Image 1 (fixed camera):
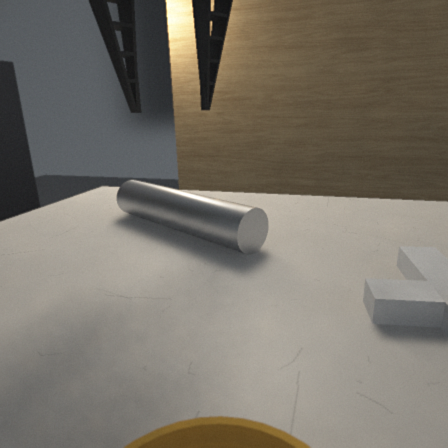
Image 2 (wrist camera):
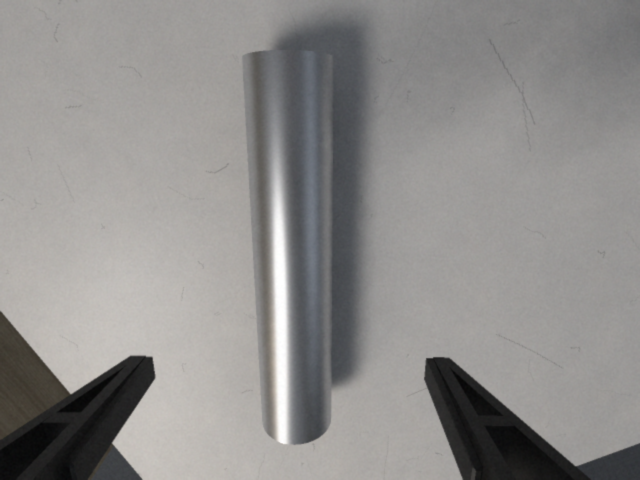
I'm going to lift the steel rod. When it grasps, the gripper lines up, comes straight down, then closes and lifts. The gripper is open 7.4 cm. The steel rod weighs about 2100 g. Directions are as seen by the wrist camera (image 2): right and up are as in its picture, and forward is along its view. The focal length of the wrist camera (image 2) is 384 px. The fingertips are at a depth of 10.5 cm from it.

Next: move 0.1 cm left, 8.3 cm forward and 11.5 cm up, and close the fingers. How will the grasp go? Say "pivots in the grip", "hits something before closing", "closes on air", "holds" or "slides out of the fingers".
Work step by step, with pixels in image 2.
Open fingertips: [224, 77] and [375, 76]
Their height above the table: 0.8 cm
Way in: clear.
The fingers overlap it by 3.4 cm from their tips.
Width at the pads: 4.1 cm
Once gripped, the pads press on it head-on.
Weight: about 2100 g
Center of mass: [293, 263], 9.2 cm horizontally from the middle of where it's gripped
That's more twist than the pads can resist.
Answer: pivots in the grip

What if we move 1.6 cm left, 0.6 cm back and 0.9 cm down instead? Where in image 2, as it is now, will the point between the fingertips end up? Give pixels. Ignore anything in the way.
[226, 410]

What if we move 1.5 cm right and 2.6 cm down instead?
[344, 462]

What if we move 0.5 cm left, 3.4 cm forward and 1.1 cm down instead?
[283, 365]

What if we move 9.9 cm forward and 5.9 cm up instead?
[303, 193]
